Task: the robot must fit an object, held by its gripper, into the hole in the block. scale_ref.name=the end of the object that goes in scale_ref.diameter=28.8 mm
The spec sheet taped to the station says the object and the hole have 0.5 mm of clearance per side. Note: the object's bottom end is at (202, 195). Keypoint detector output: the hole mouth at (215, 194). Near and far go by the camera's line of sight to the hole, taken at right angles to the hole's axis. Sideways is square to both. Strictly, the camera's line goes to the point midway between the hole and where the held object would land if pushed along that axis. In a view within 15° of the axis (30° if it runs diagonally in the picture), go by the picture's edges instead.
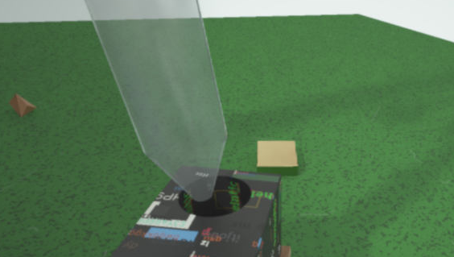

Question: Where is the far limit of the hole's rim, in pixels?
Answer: (212, 176)
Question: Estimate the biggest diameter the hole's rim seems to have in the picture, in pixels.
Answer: 73 px
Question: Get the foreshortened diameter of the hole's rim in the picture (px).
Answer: 41 px
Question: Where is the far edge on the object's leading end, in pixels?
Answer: (202, 190)
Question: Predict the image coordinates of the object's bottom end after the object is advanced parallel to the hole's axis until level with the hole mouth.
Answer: (204, 204)
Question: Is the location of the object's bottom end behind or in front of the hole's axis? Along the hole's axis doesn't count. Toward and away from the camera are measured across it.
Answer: in front
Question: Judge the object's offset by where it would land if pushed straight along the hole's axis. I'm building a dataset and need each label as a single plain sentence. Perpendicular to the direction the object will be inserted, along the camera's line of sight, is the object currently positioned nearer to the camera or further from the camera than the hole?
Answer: It is positioned nearer to the camera.
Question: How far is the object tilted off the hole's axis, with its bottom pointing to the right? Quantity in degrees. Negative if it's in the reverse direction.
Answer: +6
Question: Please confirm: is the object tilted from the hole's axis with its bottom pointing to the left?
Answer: no
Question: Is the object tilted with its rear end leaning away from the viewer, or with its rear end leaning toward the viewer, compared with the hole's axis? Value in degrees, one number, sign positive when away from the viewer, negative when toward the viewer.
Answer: -1
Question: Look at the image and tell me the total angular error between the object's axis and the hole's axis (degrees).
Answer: 6°
